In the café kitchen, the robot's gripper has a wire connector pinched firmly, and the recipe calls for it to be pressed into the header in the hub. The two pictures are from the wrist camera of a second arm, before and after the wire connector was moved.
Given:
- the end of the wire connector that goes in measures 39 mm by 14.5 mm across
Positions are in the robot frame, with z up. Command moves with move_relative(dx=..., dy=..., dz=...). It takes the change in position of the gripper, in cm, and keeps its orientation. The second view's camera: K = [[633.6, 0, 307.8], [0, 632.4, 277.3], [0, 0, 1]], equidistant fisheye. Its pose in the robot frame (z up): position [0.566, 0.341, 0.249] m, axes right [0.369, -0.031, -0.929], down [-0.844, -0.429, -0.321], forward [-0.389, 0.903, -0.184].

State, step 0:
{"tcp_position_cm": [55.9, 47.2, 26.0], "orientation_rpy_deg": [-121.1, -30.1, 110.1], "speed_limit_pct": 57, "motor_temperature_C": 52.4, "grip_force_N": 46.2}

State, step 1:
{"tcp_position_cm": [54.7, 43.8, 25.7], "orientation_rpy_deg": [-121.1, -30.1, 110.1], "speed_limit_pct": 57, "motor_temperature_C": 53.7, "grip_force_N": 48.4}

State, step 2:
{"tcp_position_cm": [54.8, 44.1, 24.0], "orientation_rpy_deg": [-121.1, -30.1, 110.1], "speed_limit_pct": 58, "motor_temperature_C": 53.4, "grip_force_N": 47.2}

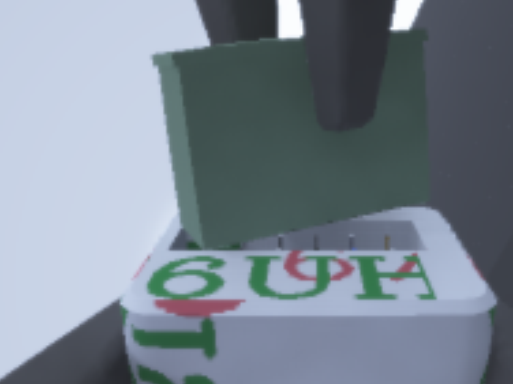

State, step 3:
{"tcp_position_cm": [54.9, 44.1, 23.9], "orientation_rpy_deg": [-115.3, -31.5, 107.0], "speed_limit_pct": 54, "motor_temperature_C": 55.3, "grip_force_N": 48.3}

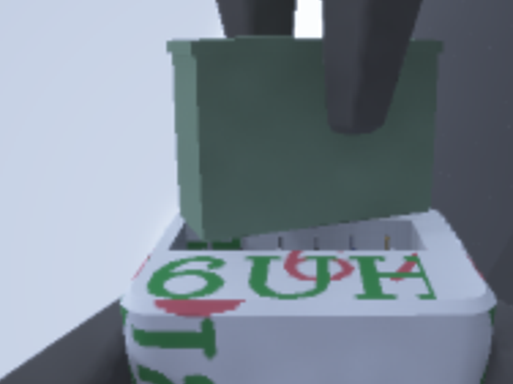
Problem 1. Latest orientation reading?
[-115.3, -31.5, 107.0]
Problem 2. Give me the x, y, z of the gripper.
[54.9, 44.1, 23.9]
